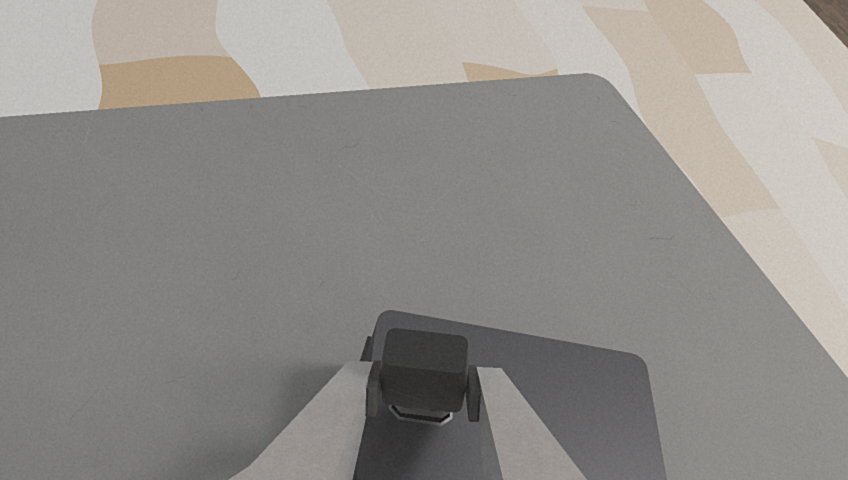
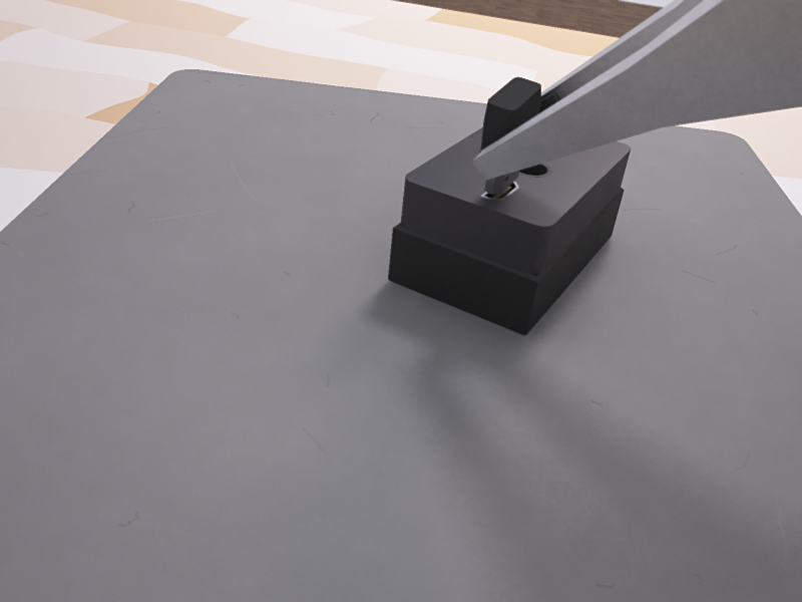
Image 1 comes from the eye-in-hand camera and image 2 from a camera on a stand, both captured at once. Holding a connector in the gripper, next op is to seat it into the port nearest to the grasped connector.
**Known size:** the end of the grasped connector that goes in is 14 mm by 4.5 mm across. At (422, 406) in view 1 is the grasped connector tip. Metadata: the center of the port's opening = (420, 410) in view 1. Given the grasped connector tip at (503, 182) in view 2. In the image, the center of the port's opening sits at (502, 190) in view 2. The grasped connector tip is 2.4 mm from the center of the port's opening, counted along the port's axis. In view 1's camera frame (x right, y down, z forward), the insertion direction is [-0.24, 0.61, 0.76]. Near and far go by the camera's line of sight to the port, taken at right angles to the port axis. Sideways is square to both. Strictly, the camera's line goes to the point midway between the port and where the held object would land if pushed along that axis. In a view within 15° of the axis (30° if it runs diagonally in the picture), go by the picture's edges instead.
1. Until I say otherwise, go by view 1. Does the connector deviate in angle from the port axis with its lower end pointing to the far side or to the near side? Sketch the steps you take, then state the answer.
Lower end at (422, 406)
20 mm back along its center line: (424, 369)
If it were straight, that would be at (443, 368)
The difference has a component of 9.0 px to the near side
At about 4.15 px/mm, that's 9.0 / 4.15 = 2.2 mm
Its rear end leans asin(2.2 / 20) = 6° that way, so its lower end points to the far side
Final answer: far side

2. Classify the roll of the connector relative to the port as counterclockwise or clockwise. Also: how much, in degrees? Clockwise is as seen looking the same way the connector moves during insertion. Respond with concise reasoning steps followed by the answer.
Across its lower end, its midline runs from (393, 403) to (452, 410)
Matched to the port, that would run from (393, 404) to (452, 408)
So it's rolled about 3° clockwise
Final answer: clockwise, 3 degrees

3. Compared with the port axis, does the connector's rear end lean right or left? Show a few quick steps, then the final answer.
Lower end at (422, 406)
20 mm back along its center line: (424, 369)
If it were straight, that would be at (443, 368)
The difference has a component of 16.1 px left
At about 4.73 px/mm, that's 16.1 / 4.73 = 3.4 mm
Its rear end leans asin(3.4 / 20) = 10° that way, so its lower end points right
Final answer: left
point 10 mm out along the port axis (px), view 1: (430, 392)
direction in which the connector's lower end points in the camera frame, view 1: [-0.04, 0.61, 0.79]
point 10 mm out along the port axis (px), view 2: (507, 158)
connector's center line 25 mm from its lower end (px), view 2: (513, 105)
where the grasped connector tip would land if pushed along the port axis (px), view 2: (502, 190)
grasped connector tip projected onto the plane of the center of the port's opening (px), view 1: (420, 410)

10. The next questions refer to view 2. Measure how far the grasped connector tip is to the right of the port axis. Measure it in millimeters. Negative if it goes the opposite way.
0.0

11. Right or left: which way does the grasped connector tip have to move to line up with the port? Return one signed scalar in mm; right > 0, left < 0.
0.0

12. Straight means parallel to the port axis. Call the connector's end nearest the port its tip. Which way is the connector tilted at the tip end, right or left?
Right
